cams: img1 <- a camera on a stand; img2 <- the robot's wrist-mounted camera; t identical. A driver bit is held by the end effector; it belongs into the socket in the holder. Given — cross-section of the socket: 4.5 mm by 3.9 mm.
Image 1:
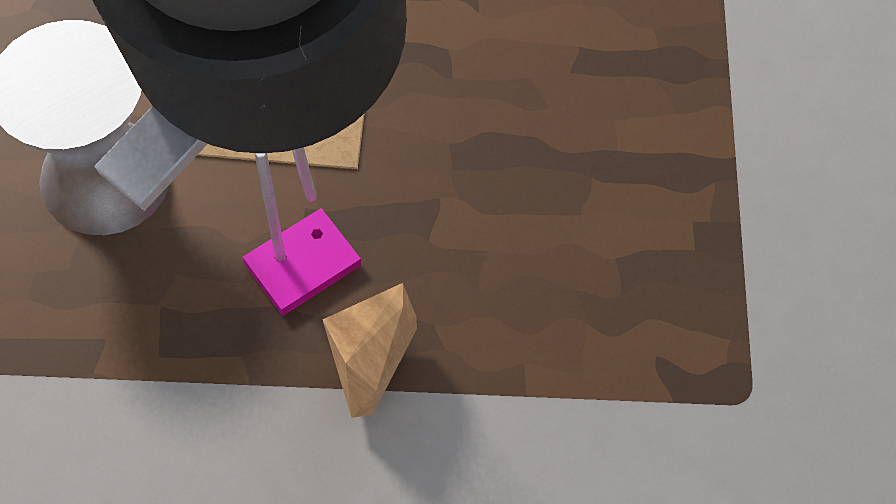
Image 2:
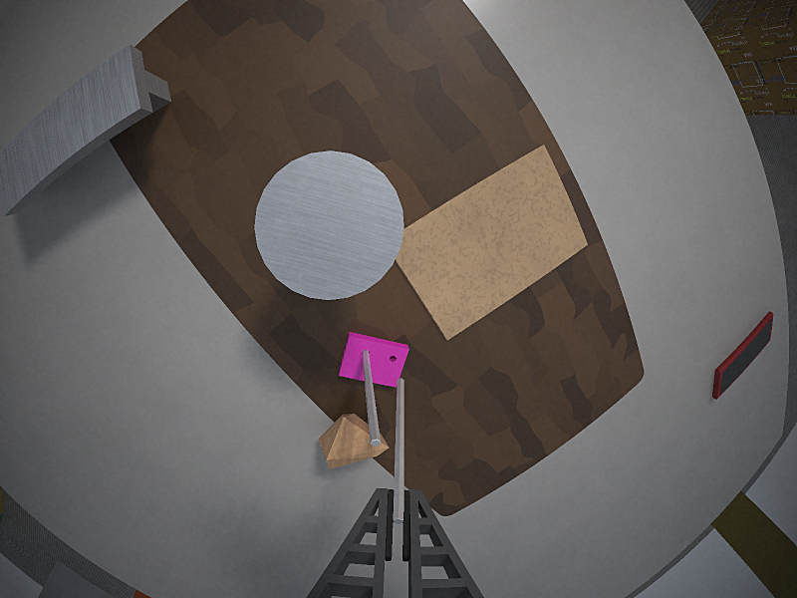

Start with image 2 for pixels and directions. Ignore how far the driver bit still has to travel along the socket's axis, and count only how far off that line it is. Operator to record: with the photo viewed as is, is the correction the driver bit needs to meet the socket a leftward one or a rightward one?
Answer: Leftward
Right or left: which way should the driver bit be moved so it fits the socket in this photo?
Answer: left
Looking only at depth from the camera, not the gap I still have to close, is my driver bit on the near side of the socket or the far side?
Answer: It's on the near side.
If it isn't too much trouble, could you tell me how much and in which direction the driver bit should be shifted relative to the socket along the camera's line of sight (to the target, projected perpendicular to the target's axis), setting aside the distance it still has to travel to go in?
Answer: 1.1 mm away from the camera
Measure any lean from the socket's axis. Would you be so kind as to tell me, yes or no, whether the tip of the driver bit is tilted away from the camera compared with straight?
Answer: No
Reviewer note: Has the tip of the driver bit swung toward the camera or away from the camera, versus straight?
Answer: The tip has swung 3° toward the camera.
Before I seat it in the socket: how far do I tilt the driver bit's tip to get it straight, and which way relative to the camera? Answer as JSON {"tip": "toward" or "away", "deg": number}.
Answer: {"tip": "away", "deg": 3}
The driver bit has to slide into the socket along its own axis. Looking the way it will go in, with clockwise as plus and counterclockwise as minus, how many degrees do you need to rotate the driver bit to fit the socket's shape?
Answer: +14°
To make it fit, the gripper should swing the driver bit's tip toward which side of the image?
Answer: Left
